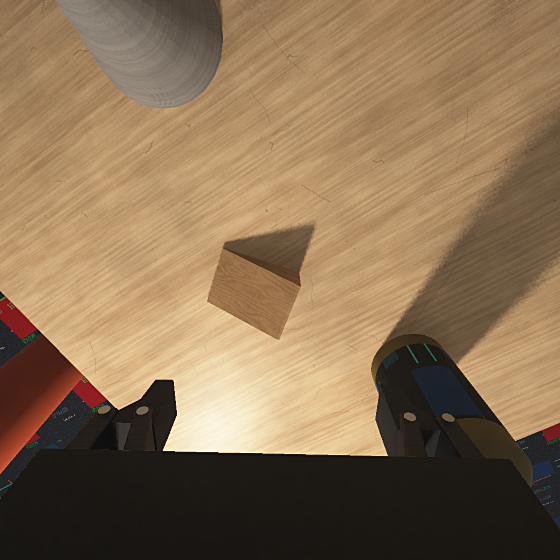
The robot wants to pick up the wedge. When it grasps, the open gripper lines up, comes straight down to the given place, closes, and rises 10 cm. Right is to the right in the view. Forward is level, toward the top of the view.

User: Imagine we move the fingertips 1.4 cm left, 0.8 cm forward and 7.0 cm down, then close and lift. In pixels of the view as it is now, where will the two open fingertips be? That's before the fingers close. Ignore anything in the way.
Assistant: (183, 315) and (330, 318)

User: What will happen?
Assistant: The fingers miss it, and close on air.

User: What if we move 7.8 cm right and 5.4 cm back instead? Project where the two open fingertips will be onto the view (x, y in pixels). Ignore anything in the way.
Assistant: (334, 482) and (516, 486)

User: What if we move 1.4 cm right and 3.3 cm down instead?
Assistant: (217, 358) and (387, 362)

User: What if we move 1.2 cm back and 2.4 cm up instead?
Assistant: (162, 460) and (389, 465)

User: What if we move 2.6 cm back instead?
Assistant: (181, 440) and (372, 445)
